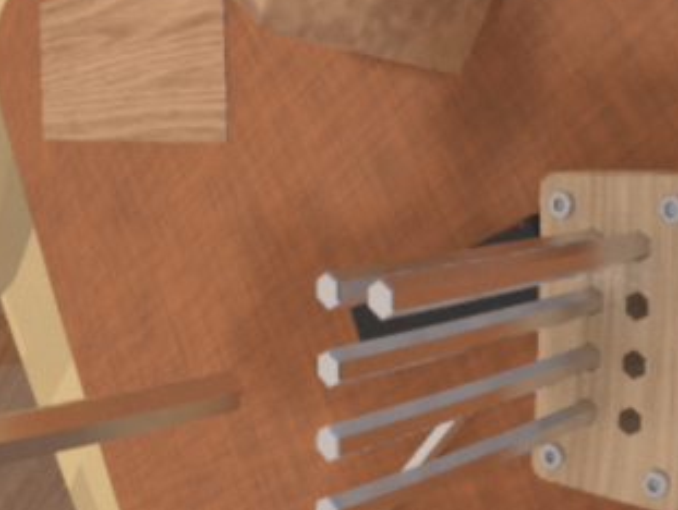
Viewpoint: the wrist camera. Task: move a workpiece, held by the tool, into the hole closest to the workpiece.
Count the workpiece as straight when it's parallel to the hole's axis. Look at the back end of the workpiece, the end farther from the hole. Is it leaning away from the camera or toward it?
Toward it
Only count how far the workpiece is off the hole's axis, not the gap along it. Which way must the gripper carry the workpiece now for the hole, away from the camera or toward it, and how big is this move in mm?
Toward the camera, 1.4 mm.
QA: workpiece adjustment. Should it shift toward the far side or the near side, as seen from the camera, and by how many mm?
Near side, 1.4 mm
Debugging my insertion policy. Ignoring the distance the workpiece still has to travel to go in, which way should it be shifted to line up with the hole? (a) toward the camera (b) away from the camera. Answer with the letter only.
a
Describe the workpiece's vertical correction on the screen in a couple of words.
Move it down
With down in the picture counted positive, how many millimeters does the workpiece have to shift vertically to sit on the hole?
3.1 mm
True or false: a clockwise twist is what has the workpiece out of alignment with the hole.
True
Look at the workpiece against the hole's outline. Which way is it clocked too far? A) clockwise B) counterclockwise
A
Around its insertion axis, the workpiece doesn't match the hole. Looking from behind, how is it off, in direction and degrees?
Clockwise by 18°
